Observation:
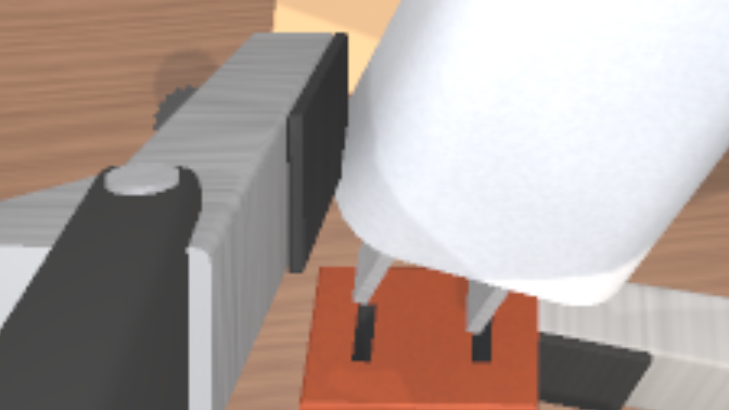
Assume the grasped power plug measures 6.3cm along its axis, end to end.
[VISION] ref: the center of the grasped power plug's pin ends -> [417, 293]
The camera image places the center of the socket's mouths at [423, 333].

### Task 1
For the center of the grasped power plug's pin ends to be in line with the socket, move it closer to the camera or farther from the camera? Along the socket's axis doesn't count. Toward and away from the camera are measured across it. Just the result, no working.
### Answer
closer

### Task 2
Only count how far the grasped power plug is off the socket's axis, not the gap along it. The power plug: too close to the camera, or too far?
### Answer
Too far

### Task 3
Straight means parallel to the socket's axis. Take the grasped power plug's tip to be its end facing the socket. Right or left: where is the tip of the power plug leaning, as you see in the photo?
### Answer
left

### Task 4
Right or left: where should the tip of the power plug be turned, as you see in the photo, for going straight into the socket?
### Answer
right

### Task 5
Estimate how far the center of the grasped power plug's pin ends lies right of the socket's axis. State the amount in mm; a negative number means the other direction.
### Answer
-0.3

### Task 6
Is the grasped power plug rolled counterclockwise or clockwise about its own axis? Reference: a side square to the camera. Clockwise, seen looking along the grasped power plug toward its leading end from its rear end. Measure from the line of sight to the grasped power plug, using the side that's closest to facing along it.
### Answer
counterclockwise

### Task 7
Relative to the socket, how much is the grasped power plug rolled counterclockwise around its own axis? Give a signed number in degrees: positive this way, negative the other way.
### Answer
0
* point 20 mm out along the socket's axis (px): [414, 218]
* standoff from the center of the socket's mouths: 4.7 mm
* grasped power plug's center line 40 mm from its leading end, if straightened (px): [395, 34]
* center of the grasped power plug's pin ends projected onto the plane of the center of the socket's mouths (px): [419, 318]
